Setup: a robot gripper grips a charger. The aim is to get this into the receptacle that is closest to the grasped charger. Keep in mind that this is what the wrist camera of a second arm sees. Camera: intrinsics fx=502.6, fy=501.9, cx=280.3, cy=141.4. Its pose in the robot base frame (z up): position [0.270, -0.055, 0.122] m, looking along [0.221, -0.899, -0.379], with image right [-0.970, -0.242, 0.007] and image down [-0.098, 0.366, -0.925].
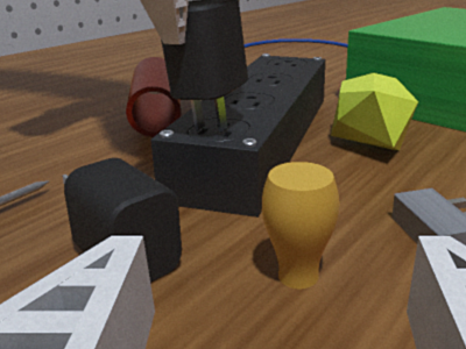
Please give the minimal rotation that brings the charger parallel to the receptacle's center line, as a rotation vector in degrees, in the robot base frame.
[1, -6, 0]

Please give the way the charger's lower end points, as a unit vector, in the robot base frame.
[-0.10, -0.01, -0.99]

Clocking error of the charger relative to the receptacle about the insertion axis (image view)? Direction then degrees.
CW 7 deg

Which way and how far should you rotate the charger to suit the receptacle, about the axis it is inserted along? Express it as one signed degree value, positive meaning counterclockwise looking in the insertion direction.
+7°

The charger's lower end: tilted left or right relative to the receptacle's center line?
right

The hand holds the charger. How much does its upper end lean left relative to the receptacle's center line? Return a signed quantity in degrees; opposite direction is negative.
6

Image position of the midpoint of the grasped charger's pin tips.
[216, 125]

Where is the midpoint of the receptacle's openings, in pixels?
[219, 128]

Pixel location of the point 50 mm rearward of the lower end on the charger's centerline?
[201, 22]

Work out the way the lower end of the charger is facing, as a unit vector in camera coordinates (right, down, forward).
[0.09, 0.93, 0.36]

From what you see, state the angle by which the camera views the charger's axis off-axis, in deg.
71°

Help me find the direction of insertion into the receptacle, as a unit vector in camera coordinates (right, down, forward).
[-0.01, 0.93, 0.38]

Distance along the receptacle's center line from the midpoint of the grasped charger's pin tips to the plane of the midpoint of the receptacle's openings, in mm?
1.9 mm

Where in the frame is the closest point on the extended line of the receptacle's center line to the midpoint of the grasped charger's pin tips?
[218, 125]

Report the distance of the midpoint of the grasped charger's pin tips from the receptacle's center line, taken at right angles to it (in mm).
1.1 mm
